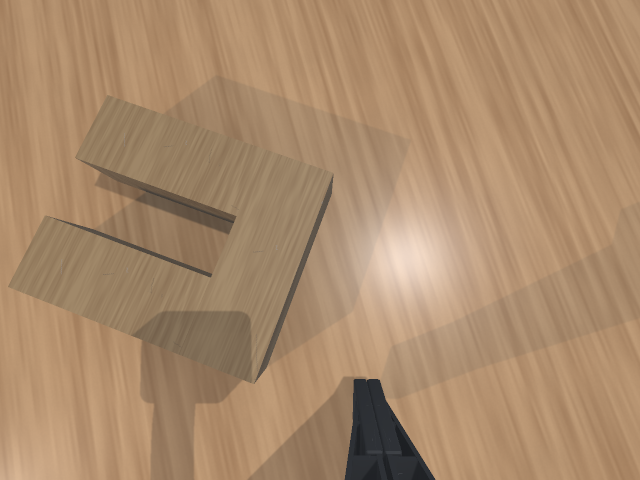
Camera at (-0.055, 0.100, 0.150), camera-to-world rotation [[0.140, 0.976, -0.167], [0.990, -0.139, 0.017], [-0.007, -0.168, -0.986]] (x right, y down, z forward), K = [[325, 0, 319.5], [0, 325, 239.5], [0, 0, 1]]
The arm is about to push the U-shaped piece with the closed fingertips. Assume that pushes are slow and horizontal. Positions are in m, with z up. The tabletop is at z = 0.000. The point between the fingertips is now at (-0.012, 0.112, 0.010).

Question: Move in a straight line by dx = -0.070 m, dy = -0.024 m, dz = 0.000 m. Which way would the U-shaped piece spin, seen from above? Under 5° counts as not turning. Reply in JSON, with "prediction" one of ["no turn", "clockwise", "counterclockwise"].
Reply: {"prediction": "counterclockwise"}
